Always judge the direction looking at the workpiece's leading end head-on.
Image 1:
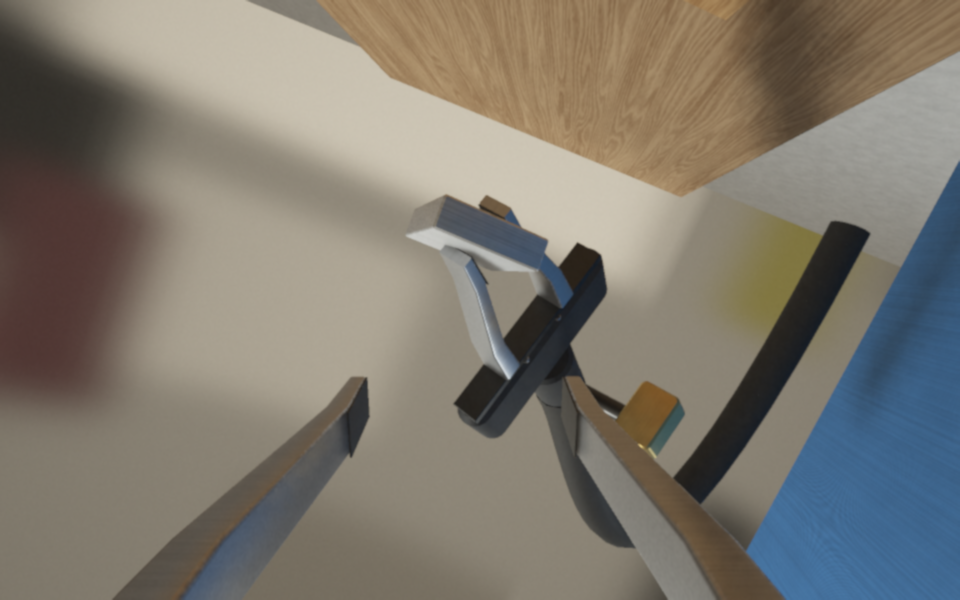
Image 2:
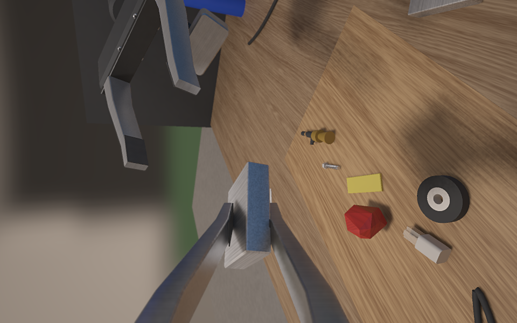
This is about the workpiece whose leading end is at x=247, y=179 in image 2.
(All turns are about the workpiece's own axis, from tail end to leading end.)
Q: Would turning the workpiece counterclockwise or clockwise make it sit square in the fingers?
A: Clockwise
